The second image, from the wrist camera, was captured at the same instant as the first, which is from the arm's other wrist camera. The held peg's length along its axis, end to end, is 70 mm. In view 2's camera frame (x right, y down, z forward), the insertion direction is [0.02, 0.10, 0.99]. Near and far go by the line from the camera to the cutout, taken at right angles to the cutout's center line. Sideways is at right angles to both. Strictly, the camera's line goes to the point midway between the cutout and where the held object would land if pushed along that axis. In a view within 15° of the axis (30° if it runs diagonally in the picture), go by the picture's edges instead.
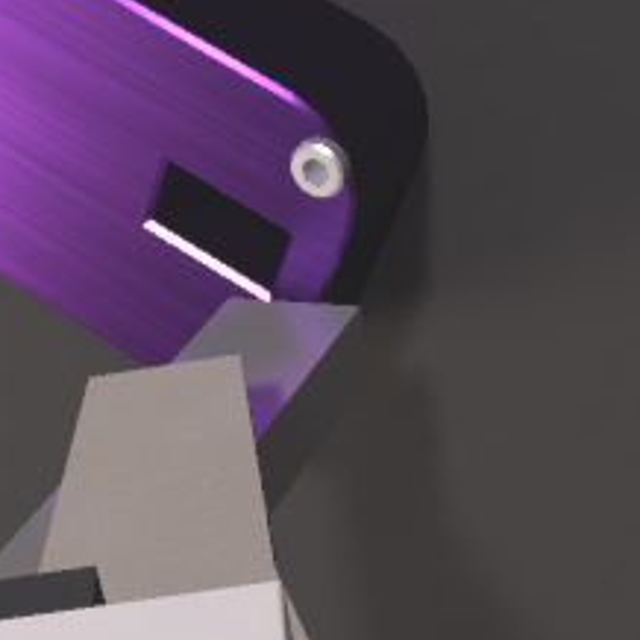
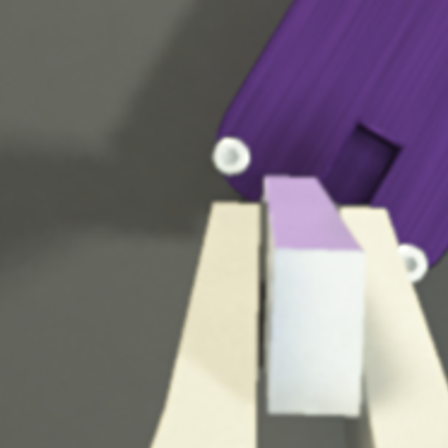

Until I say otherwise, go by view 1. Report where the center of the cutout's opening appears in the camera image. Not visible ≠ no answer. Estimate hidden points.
(216, 229)

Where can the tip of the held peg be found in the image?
(298, 336)

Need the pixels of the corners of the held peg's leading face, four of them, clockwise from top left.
(229, 297), (360, 306), (369, 376), (241, 364)

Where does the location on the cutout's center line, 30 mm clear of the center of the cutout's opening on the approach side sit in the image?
(71, 367)

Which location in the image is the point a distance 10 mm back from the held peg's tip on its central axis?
(264, 379)

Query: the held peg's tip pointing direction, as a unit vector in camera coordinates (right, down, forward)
[0.45, -0.55, 0.70]

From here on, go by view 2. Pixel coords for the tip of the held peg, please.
(288, 222)

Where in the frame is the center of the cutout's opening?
(358, 174)

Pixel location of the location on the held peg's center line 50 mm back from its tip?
(305, 286)

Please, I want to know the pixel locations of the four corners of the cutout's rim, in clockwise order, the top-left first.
(359, 121), (403, 148), (357, 227), (312, 200)

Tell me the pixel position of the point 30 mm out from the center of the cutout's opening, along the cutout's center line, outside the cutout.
(372, 173)

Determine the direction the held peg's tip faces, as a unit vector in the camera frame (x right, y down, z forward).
[-0.03, -0.01, 1.00]

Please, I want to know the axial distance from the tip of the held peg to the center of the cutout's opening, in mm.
1.3 mm

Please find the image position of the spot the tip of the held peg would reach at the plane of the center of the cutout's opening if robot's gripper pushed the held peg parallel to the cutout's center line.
(288, 222)

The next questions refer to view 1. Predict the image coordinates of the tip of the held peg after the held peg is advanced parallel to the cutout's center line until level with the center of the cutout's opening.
(303, 331)

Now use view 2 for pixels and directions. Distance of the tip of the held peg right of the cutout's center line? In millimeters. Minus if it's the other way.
-13.1

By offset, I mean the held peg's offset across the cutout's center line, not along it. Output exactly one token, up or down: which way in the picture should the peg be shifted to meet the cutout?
up

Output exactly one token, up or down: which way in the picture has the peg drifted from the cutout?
down

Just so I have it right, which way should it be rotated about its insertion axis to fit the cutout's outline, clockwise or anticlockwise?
Clockwise

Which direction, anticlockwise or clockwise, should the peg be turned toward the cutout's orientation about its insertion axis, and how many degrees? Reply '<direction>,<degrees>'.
clockwise,29

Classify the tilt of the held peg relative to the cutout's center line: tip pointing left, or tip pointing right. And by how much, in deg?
left, 3°

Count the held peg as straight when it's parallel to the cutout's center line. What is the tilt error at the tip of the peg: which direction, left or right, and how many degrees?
Left, 3°

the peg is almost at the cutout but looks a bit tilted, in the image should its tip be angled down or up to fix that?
its tip should be angled down.

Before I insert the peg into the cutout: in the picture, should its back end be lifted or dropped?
Lifted

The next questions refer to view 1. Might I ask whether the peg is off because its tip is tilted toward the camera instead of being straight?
No

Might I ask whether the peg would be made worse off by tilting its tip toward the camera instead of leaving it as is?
No

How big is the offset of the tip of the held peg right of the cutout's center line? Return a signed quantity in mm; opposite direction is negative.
+15.8

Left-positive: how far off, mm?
-15.8 mm
